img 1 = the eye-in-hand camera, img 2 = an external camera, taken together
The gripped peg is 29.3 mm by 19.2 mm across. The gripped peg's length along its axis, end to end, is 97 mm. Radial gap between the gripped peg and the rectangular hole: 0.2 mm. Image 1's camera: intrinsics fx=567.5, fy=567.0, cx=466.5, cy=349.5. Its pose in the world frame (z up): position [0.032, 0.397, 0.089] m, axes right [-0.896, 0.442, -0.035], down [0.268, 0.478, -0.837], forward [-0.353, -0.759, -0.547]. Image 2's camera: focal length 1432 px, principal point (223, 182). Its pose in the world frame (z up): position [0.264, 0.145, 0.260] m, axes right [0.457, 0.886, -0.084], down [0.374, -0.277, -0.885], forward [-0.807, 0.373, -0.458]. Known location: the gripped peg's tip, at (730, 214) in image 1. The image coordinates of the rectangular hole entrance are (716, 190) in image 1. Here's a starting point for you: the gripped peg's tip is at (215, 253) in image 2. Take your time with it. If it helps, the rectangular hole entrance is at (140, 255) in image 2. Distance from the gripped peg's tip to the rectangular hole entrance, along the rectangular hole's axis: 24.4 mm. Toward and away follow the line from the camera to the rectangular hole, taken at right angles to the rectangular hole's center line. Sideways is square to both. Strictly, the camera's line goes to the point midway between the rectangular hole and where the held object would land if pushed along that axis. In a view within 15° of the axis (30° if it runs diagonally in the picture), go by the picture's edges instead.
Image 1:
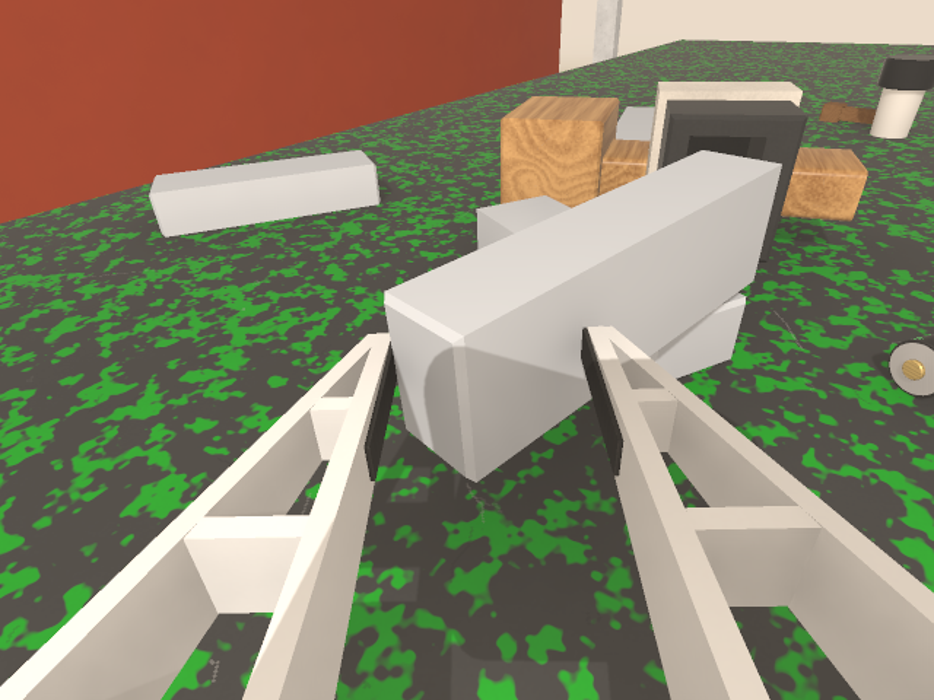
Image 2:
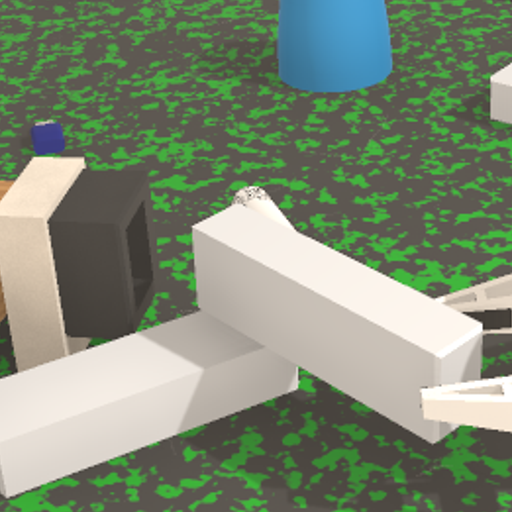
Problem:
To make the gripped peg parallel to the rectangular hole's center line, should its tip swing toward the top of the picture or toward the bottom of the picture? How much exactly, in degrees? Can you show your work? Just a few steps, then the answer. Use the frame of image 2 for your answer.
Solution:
Tip at (215, 253)
50 mm back along its center line: (332, 316)
If it were straight, that would be at (376, 261)
The difference has a component of 56.3 px toward the bottom of the picture
At about 3.41 px/mm, that's 56.3 / 3.41 = 16.5 mm
Its tail end leans asin(16.5 / 50) = 19° that way, so its tip points toward the top of the picture
Answer: down, 19°
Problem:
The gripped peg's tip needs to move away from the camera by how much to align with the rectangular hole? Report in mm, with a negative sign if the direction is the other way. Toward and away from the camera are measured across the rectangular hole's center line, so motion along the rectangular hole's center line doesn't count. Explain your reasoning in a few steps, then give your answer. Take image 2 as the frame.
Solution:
Image 2: tip at (215, 253), rectangular hole at (140, 255)
Image 1: tip at (730, 214), rectangular hole at (716, 190)
Let g be the gap along the axis, d the offset away from image 2's camera, and s the offset downward in image 2
s ≈ -1.6 mm
In image 2 it looks 23.2 mm out along the axis: 0.96 g + 0.29 d = 23.2
In image 1 it looks 6.9 mm out along the axis: 0.33 g + 0.81 d + 0.49 s = 6.9
Solving: g = 24.3 mm, d = -0.4 mm
Answer: 0.4
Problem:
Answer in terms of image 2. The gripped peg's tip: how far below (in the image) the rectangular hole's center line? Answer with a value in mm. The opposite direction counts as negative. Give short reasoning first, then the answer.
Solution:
Tip at (215, 253), rectangular hole at (140, 255)
Gap along the axis ≈ 24.4 mm
Pushed straight in, it lands at (140, 250)
Its miss has a component of 5.2 px toward the top of the picture
Scale that way ≈ 3.19 px/mm
Offset = 5.2 / 3.19 = 1.6 mm
Answer: -1.6
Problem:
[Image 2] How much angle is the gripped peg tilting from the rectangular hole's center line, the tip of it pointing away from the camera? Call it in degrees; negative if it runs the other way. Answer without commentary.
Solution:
29
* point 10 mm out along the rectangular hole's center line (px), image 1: (720, 202)
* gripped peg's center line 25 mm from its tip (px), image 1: (674, 247)
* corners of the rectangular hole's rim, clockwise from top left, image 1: (689, 135), (767, 137), (741, 241), (672, 237)
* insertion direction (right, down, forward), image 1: [0.25, -0.54, 0.81]
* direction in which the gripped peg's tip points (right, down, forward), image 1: [0.75, -0.42, 0.51]
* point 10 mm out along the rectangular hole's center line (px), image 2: (170, 257)
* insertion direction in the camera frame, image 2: [-0.97, -0.03, 0.24]
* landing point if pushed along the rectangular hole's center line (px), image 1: (719, 185)
